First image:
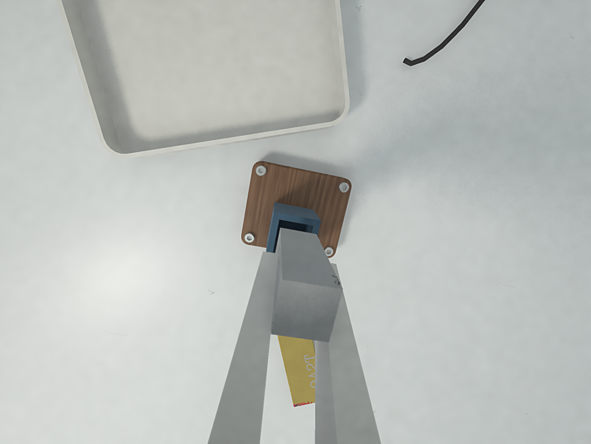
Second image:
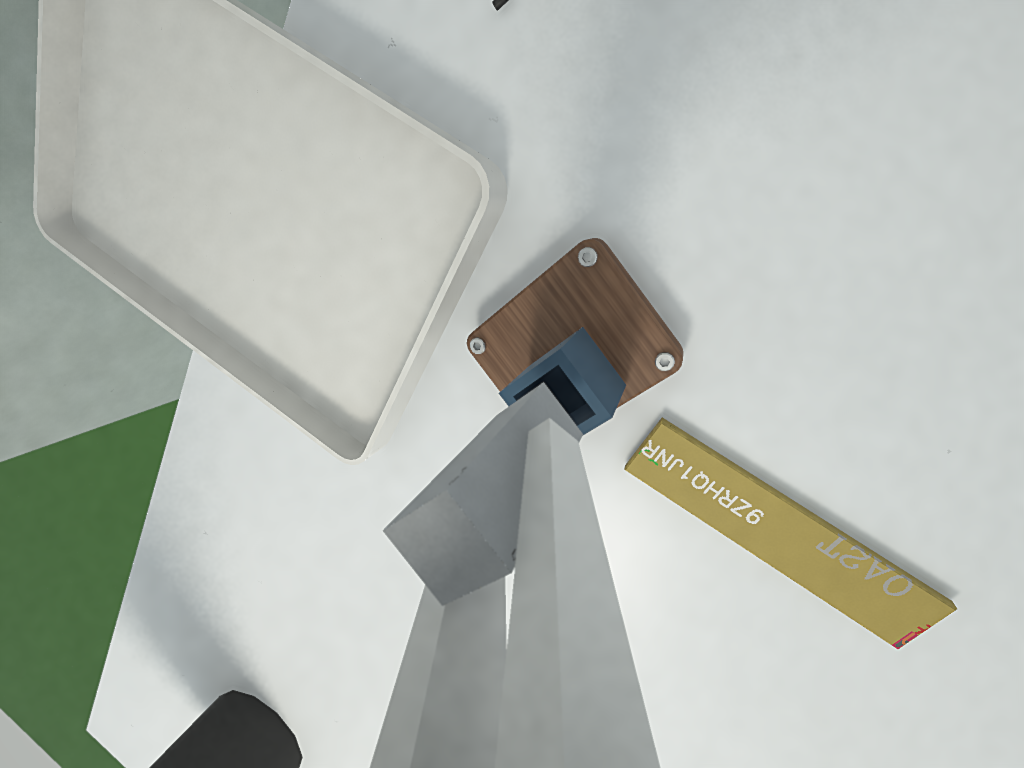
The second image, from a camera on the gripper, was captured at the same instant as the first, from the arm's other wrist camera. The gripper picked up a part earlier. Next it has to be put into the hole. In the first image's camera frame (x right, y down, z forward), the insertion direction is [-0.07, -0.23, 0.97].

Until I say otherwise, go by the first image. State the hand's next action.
It's lined up and straight, so slide it straight in.

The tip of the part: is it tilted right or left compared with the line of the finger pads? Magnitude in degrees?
0°

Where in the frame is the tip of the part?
x=294, y=248

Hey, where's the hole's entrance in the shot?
x=292, y=239

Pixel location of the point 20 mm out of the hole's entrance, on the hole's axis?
x=295, y=251

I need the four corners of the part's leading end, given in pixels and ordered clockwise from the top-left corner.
x=280, y=227, x=316, y=234, x=308, y=267, x=273, y=262

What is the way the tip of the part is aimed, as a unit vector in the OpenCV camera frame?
[-0.06, -0.24, 0.97]

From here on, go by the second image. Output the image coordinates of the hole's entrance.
x=553, y=405

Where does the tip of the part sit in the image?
x=539, y=424

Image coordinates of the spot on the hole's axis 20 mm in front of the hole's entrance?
x=533, y=431

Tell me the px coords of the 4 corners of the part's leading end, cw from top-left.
x=497, y=414, x=543, y=382, x=583, y=434, x=534, y=463

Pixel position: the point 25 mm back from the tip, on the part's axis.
x=506, y=467

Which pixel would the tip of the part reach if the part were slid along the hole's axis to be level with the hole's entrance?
x=553, y=405

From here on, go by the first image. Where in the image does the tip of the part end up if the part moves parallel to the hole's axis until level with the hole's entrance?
x=293, y=239

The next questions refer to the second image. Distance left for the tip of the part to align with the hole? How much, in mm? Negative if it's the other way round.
0.1
